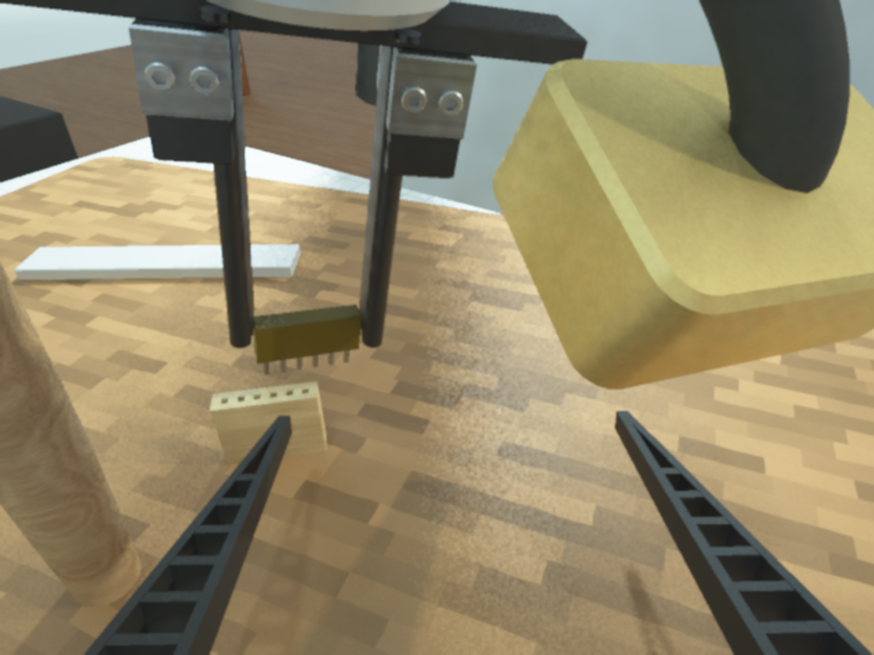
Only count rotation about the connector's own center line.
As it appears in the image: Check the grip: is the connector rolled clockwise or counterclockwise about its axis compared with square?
Counterclockwise
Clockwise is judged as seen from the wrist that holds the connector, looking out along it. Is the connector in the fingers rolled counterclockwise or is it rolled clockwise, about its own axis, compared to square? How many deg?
11.7 degrees counterclockwise
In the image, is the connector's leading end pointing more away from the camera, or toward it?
Away
